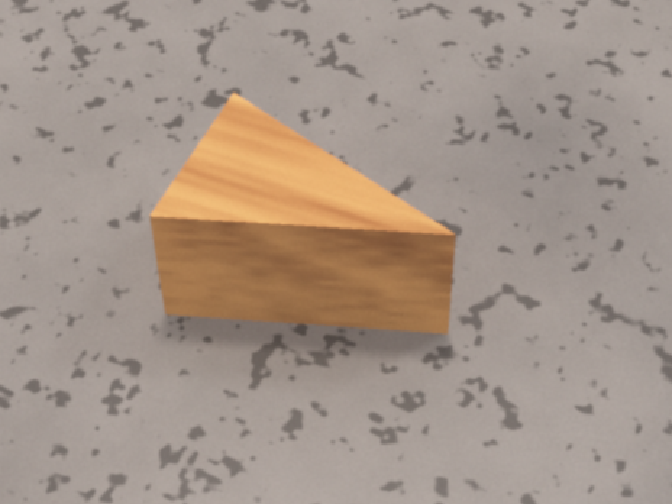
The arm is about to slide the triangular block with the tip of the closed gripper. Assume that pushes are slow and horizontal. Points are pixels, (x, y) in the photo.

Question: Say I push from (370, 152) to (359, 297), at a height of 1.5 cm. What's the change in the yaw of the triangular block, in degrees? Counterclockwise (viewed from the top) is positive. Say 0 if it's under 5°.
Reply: -38
